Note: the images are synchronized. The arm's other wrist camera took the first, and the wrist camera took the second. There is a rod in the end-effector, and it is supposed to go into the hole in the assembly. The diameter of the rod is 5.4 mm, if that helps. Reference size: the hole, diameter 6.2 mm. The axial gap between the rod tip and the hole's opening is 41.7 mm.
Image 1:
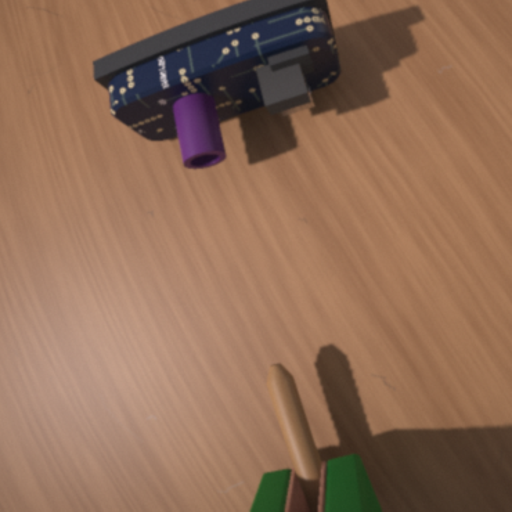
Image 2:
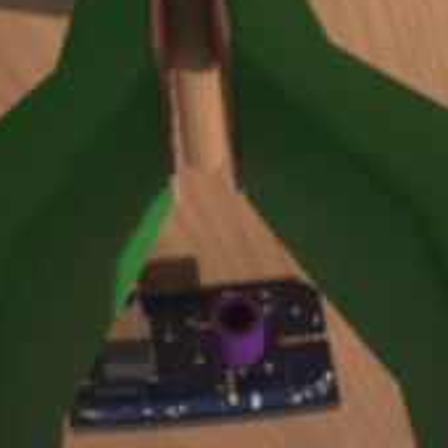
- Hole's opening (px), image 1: (205, 160)
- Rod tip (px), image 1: (275, 364)
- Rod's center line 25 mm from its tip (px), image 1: (314, 482)
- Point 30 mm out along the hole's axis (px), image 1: (240, 309)
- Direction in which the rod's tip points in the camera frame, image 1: [-0.29, -0.93, 0.24]
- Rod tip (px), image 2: (204, 167)
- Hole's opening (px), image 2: (236, 316)
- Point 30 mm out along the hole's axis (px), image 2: (229, 229)
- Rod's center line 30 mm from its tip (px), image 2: (189, 16)
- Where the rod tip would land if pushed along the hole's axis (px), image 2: (219, 301)
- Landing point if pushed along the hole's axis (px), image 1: (222, 160)
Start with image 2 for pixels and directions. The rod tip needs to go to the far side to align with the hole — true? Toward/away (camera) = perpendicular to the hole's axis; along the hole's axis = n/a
No
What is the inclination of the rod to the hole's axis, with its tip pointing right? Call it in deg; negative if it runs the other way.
0
